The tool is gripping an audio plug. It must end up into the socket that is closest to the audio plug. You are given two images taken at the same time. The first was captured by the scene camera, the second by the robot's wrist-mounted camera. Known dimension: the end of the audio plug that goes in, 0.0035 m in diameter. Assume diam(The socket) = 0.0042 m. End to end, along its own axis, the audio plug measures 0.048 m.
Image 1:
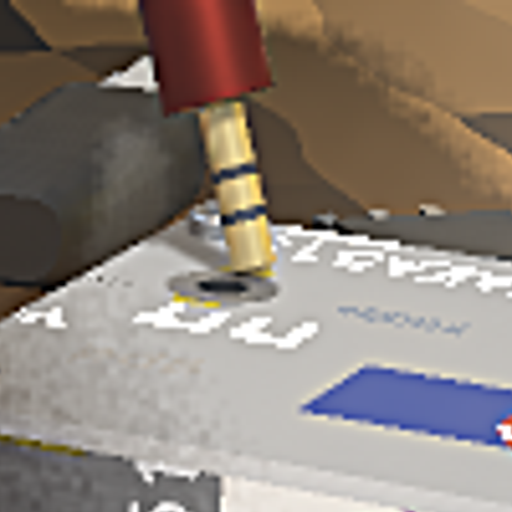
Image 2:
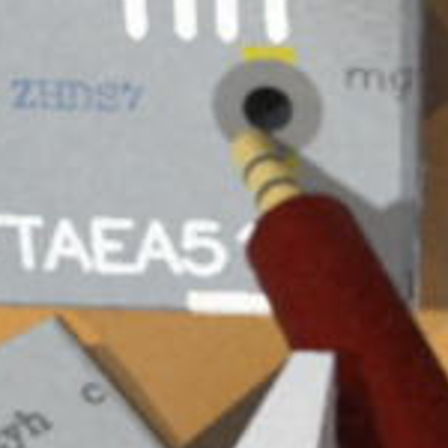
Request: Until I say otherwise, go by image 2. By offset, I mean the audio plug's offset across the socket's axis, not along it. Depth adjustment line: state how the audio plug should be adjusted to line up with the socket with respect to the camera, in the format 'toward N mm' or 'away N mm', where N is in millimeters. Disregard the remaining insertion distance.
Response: toward 3.3 mm
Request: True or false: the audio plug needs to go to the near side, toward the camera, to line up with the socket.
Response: True
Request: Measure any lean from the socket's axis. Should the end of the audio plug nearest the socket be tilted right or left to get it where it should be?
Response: right
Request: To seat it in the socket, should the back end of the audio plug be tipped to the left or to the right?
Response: left
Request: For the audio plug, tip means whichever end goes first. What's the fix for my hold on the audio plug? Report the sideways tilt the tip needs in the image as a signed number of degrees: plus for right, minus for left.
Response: 24°
